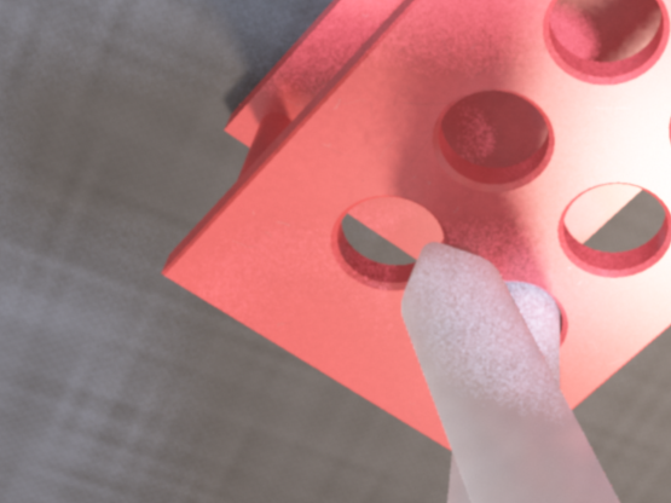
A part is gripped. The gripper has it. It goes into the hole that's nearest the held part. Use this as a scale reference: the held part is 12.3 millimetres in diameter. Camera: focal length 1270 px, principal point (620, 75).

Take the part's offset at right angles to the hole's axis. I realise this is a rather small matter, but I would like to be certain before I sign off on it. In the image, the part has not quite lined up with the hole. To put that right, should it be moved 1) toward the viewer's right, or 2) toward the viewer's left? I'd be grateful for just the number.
2
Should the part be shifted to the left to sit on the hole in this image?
Yes
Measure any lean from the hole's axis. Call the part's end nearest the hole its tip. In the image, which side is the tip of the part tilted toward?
Left
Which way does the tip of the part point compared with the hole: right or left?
Left
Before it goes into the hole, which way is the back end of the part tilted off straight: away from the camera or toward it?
The back end is tilted 8.4° toward the camera.
